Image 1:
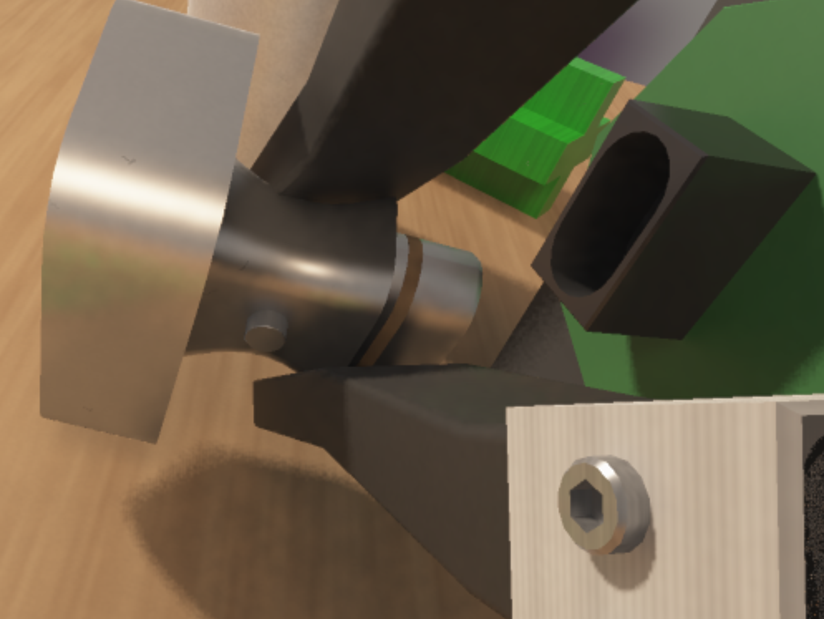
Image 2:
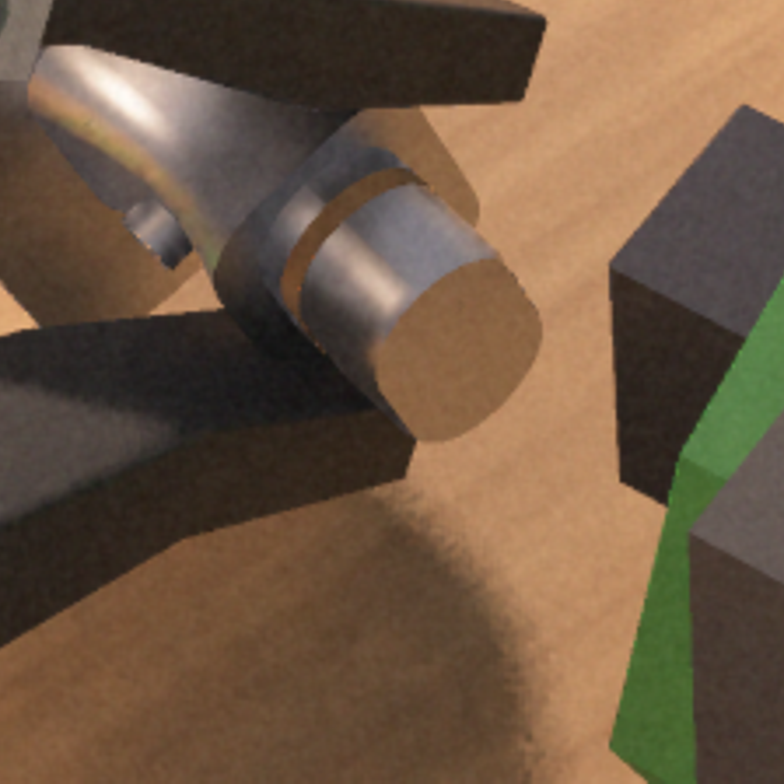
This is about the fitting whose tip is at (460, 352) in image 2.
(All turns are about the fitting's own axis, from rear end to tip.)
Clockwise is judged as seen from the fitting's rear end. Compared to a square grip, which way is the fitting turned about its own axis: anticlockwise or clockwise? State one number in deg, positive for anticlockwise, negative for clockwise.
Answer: 31

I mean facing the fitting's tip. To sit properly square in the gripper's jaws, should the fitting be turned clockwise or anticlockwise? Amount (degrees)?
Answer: anticlockwise, 31°

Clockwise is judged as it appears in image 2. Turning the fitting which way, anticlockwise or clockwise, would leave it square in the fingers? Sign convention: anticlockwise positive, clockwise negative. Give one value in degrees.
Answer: 31

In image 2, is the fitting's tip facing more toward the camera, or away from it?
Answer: toward
